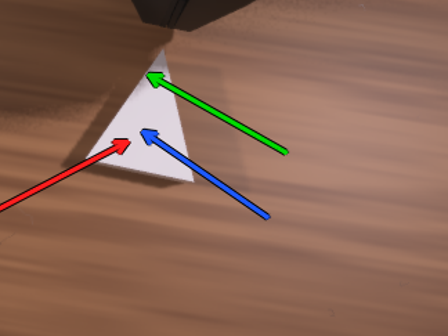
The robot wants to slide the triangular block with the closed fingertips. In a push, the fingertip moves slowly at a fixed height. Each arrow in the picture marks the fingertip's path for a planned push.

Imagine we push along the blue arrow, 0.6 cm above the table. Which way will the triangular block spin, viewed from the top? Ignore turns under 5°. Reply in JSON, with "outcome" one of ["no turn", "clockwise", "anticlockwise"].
{"outcome": "clockwise"}
